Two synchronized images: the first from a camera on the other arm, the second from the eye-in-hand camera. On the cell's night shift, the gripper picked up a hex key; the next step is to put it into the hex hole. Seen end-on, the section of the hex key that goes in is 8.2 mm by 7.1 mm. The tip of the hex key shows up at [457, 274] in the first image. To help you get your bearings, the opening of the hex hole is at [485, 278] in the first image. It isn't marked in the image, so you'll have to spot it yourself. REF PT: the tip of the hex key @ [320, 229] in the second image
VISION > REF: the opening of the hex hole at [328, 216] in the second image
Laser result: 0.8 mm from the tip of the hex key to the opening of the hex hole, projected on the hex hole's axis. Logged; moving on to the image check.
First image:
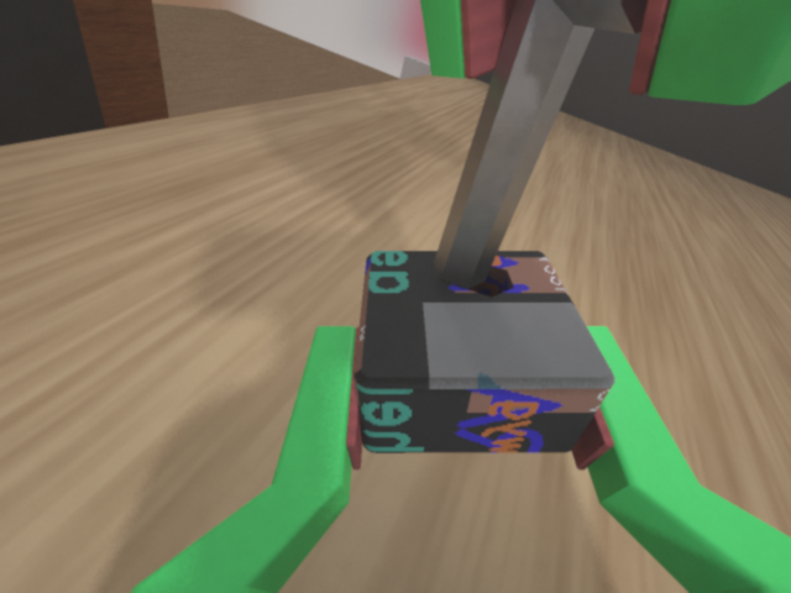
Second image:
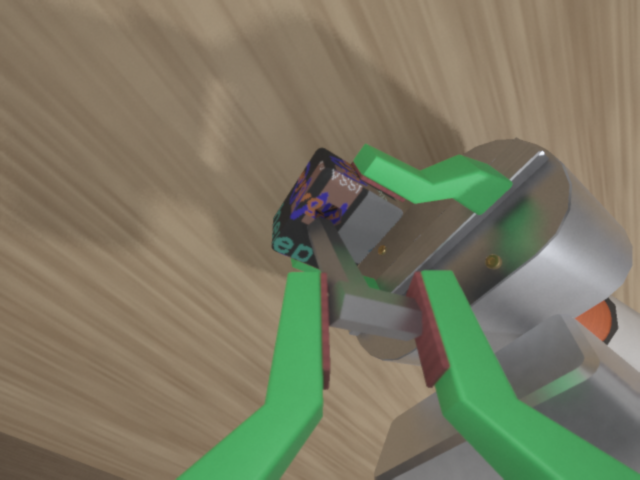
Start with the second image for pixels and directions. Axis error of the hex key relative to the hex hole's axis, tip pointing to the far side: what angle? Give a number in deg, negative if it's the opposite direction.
10
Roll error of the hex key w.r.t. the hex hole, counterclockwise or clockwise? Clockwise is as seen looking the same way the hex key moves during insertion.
counterclockwise
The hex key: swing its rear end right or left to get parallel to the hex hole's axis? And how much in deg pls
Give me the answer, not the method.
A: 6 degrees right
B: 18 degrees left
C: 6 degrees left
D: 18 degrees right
C
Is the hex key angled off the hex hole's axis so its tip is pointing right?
no
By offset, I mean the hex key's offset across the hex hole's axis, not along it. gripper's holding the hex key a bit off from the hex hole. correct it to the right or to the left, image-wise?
to the right
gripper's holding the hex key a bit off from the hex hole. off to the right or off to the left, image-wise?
to the left
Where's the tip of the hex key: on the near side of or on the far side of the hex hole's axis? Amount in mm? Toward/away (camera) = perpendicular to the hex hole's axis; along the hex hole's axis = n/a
3.2 mm to the far side
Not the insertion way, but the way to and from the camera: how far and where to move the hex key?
3.2 mm closer to the camera
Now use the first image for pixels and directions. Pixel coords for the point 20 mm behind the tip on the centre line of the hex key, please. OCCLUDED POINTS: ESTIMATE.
[508, 140]
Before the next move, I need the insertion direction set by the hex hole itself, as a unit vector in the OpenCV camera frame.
[0.00, 0.76, 0.64]
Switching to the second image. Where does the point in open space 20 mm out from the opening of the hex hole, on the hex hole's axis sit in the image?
[338, 262]
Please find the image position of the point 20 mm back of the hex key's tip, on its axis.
[335, 264]
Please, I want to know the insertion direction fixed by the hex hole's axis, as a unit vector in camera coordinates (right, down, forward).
[-0.10, -0.59, 0.80]
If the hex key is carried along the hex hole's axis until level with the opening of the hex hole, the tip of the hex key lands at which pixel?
[319, 227]
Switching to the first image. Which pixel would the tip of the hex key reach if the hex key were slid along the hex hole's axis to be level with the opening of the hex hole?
[457, 278]
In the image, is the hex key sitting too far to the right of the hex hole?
No
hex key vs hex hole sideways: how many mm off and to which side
4.2 mm, left
